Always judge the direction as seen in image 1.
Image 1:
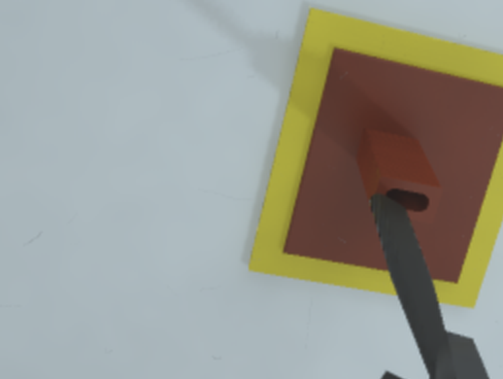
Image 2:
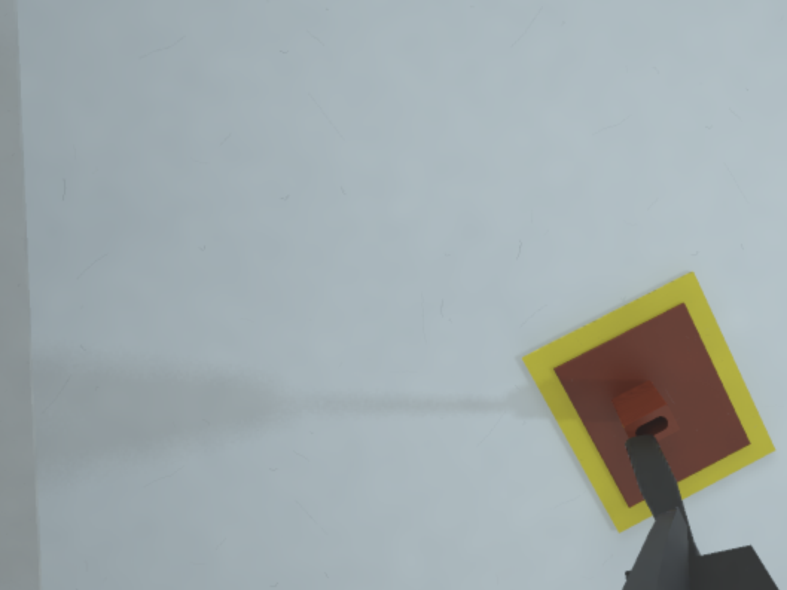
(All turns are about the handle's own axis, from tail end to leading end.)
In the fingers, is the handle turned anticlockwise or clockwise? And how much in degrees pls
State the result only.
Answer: 15.5° clockwise
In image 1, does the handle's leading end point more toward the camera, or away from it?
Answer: Away
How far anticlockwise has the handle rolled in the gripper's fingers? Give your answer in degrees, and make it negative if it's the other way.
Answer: -15.5
